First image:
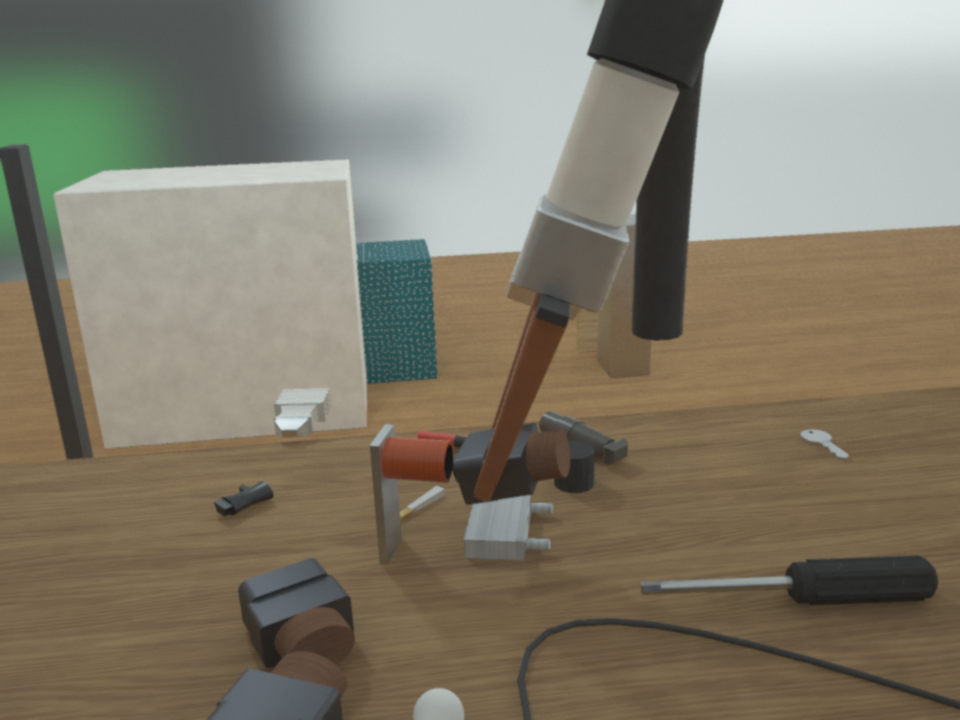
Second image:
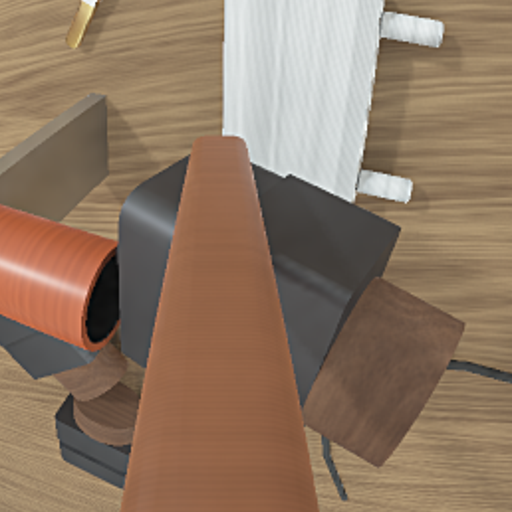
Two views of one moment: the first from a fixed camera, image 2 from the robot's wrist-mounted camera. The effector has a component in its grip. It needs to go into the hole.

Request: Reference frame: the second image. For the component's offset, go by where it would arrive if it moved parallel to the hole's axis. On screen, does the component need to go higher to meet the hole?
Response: No
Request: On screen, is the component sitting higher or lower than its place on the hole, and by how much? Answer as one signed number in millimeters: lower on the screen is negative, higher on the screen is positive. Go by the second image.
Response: +14 mm
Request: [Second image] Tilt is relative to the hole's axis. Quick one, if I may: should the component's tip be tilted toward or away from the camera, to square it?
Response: Toward
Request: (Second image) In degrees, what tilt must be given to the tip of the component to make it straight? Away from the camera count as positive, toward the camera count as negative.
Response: -9°
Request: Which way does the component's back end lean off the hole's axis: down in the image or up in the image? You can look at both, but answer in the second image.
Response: down
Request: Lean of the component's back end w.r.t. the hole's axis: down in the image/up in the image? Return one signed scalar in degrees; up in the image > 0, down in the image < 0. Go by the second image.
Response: -12
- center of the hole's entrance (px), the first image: [448, 461]
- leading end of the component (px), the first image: [457, 470]
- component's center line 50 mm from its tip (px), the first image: [538, 456]
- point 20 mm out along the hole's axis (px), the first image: [482, 464]
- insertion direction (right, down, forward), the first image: [-0.98, -0.04, 0.20]
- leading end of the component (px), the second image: [140, 240]
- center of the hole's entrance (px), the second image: [110, 298]
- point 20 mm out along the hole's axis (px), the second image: [197, 327]
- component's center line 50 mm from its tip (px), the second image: [350, 360]
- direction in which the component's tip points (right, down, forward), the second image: [-0.81, -0.45, 0.37]
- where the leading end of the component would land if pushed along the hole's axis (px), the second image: [130, 237]
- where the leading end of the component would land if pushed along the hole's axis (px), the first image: [453, 469]
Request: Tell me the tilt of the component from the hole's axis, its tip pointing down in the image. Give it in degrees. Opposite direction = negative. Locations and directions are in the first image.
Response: +12
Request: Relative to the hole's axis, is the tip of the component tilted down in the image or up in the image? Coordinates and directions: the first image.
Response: down
